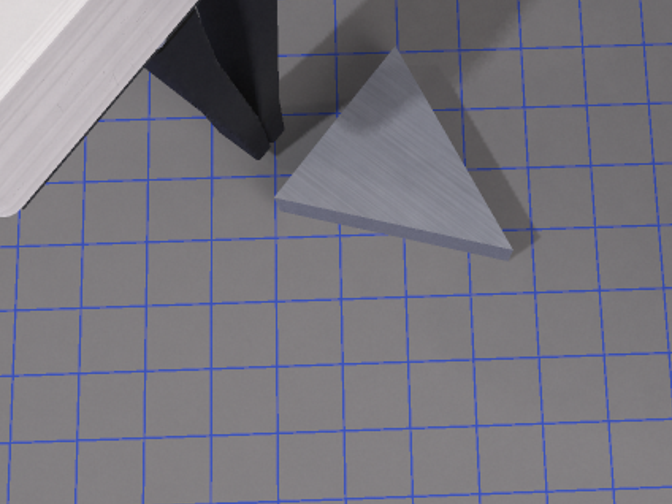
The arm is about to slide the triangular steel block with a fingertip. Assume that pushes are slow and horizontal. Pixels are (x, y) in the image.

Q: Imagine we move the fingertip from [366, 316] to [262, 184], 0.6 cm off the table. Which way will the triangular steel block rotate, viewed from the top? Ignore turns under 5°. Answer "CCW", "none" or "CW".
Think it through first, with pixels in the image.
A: In the image, it goes mostly up.
The center of mass is at [394, 170].
The push's line passes left of the center of mass.
Pushing up, left of the center of mass, turns it clockwise.
Answer: CW
